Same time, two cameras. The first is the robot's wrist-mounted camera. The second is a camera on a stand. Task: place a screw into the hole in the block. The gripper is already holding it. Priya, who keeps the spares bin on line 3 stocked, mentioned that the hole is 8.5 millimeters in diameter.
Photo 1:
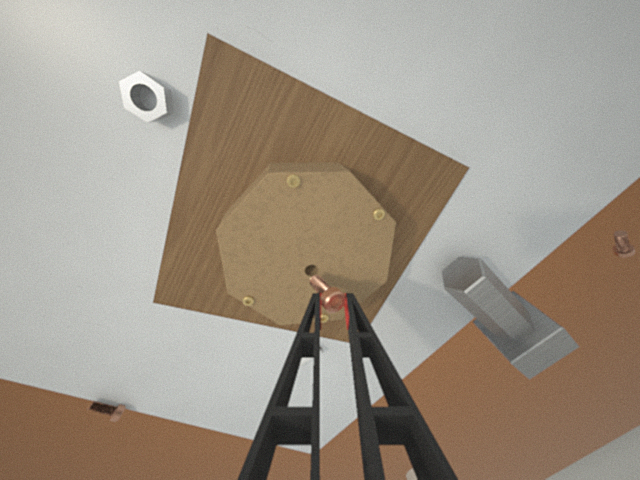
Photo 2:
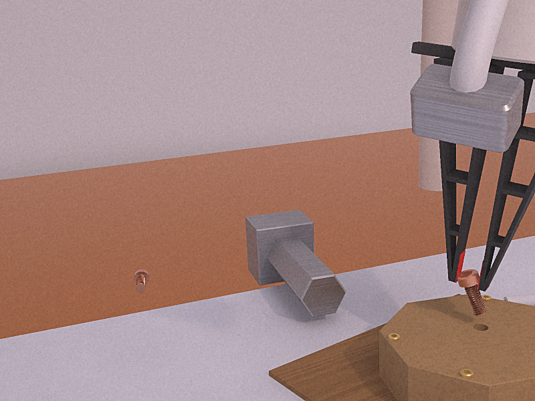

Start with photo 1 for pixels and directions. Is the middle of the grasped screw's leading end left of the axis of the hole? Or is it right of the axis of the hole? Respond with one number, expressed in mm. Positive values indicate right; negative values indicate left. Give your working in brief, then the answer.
Tip at (315, 280), hole at (311, 270)
Gap along the axis ≈ 7.7 mm
Pushed straight in, it lands at (313, 273)
Its miss has a component of 1.7 px right
Scale that way ≈ 1.62 px/mm
Offset = 1.7 / 1.62 = 1.0 mm
Answer: 1.0
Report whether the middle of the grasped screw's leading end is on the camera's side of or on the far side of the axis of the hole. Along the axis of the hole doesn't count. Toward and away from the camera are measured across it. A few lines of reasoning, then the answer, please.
Photo 1: tip at (315, 280), hole at (311, 270)
Photo 2: tip at (479, 313), hole at (480, 327)
Let g be the gap along the axis, d the offset away from photo 1's camera, and s the offset to the right in photo 1
s ≈ 1.1 mm
In photo 1 it looks 6.2 mm out along the axis: 0.55 g + 0.83 d - 0.01 s = 6.2
In photo 2 it looks 8.0 mm out along the axis: 0.9 g + 0.44 d + 0.04 s = 8.0
Solving: g = 7.7 mm, d = 2.4 mm
Answer: Far side
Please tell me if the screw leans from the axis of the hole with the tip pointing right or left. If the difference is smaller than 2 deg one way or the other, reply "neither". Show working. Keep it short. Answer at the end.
Tip at (315, 280)
20 mm back along its center line: (331, 297)
If it were straight, that would be at (320, 302)
The difference has a component of 11.8 px right
At about 1.91 px/mm, that's 11.8 / 1.91 = 6.2 mm
Its tail end leans asin(6.2 / 20) = 18° that way, so its tip points left
Answer: Left
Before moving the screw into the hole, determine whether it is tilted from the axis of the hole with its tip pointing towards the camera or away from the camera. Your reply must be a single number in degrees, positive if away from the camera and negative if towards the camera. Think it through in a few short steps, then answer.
Tip at (315, 280)
20 mm back along its center line: (331, 297)
If it were straight, that would be at (320, 302)
The difference has a component of 1.2 px towards the camera
At about 1.49 px/mm, that's 1.2 / 1.49 = 0.8 mm
Its tail end leans asin(0.8 / 20) = 2° that way, so its tip points away from the camera
Answer: 2
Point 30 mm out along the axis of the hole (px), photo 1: (317, 302)
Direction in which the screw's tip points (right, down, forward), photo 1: [-0.43, -0.32, 0.85]
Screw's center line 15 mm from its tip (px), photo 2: (472, 290)
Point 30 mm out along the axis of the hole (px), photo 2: (482, 279)
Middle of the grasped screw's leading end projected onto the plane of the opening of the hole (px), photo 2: (479, 325)
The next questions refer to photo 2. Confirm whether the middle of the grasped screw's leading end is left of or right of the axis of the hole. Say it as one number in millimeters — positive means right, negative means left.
-0.8
